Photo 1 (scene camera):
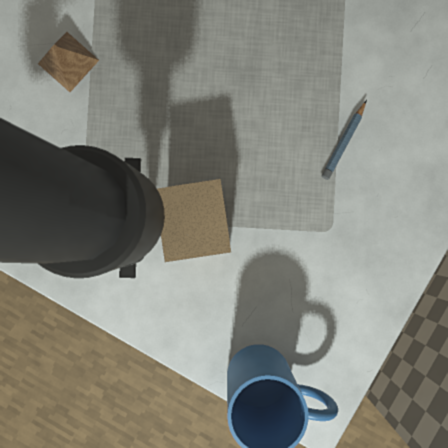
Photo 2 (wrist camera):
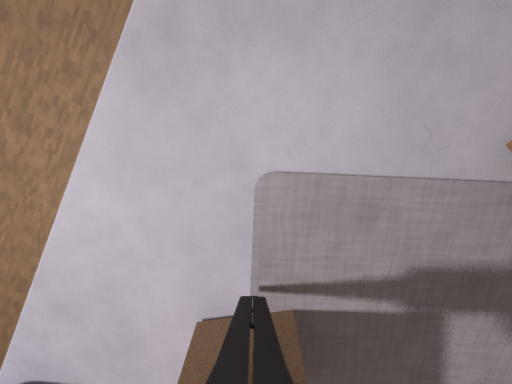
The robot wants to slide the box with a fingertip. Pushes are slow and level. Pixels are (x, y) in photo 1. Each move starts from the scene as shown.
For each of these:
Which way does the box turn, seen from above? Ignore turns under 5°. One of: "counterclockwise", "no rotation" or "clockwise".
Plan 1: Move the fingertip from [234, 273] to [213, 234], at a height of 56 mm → counterclockwise
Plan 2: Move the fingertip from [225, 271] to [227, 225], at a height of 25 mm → counterclockwise
